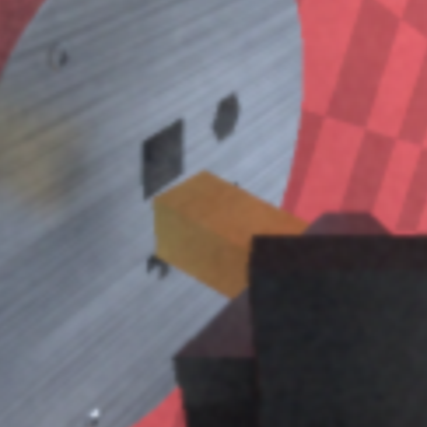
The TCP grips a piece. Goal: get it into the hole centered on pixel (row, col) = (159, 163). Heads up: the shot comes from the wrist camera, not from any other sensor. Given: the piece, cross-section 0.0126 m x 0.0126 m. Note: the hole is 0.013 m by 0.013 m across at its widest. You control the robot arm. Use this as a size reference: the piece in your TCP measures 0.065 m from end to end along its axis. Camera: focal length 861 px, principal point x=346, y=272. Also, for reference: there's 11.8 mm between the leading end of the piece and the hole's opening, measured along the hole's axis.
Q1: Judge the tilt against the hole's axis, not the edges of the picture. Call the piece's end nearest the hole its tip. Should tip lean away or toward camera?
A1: toward
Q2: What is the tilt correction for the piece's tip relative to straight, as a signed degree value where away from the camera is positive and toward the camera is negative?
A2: -7.8°
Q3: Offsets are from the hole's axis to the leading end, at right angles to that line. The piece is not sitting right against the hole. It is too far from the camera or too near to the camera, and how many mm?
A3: Too near to the camera, by 8 mm.
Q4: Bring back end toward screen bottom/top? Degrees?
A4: Toward screen top, 5.6°
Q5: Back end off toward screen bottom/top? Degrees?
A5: Toward screen bottom, 5.6°
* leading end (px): x=180, y=212
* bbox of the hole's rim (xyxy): [141, 116, 182, 202]
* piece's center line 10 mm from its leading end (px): x=221, y=235
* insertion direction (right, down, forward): [-0.89, -0.35, 0.30]
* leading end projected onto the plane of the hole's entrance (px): x=126, y=191
